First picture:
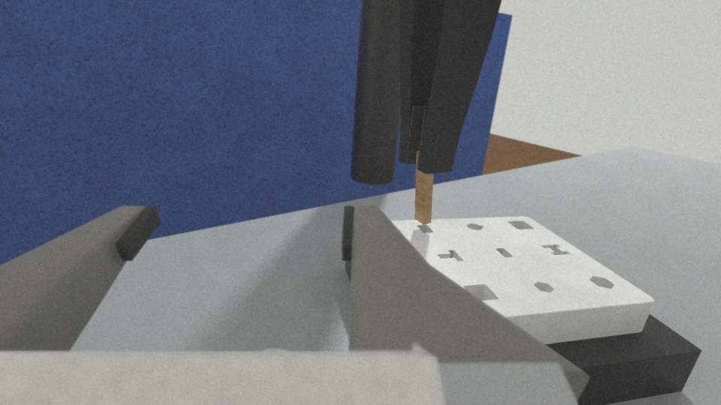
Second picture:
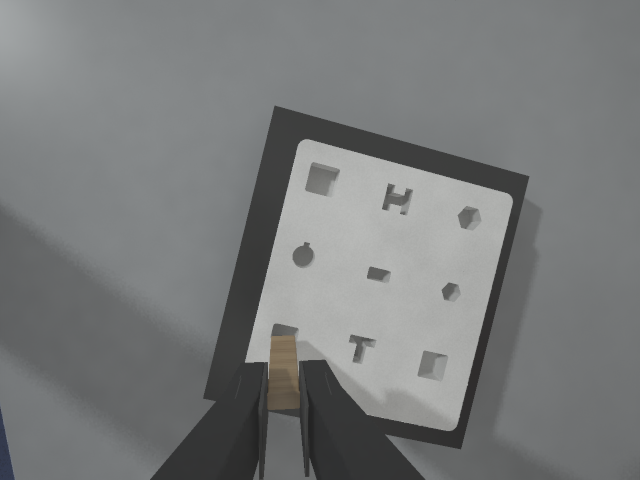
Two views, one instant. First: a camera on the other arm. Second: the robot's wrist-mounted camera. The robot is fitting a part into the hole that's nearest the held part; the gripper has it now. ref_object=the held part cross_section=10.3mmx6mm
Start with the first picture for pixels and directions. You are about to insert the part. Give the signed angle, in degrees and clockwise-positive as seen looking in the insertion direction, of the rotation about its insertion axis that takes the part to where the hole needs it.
+14.1°
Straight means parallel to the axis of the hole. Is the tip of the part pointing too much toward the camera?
No
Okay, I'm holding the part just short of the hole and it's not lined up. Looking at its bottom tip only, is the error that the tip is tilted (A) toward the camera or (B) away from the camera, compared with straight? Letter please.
B
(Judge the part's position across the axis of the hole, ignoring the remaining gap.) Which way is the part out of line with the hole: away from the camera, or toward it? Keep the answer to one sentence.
It is out of line toward the camera.
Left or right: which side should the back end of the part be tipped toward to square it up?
Right
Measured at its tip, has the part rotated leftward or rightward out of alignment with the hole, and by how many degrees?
Rightward, 5.2°
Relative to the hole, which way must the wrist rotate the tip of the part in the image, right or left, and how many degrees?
Left, 5.2 degrees
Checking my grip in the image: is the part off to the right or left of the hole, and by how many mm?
Left, 2.1 mm
